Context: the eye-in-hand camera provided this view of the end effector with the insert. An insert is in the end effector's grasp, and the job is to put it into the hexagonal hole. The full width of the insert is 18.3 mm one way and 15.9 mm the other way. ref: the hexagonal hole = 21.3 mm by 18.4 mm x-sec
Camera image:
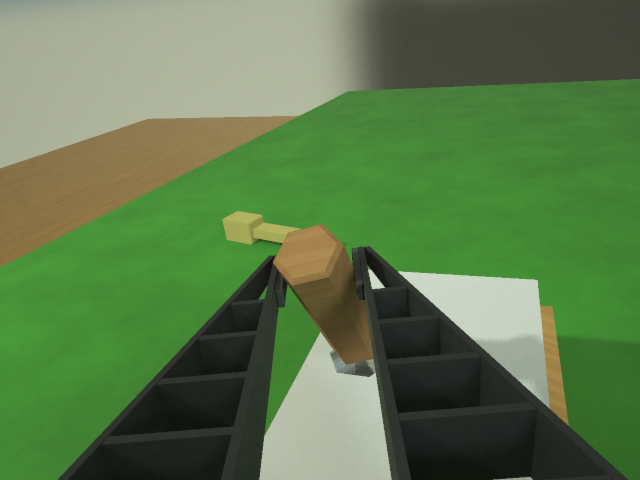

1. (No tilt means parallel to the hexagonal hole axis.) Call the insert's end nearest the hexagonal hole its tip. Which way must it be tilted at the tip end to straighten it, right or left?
left
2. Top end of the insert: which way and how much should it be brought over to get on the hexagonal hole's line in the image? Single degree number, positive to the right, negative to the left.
10°
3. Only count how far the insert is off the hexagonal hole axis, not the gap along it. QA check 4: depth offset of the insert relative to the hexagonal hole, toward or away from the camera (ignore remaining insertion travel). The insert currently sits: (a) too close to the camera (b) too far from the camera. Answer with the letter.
a
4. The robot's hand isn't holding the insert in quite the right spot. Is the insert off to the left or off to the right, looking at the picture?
It's off to the left.
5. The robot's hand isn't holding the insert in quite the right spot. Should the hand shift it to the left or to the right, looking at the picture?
It should shift it to the right.
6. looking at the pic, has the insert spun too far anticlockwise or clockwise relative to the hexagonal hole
anticlockwise
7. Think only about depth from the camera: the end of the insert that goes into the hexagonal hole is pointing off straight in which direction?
Away from the camera
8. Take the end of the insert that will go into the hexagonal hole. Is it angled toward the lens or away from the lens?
Away from the lens
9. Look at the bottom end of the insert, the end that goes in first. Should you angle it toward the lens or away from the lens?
toward
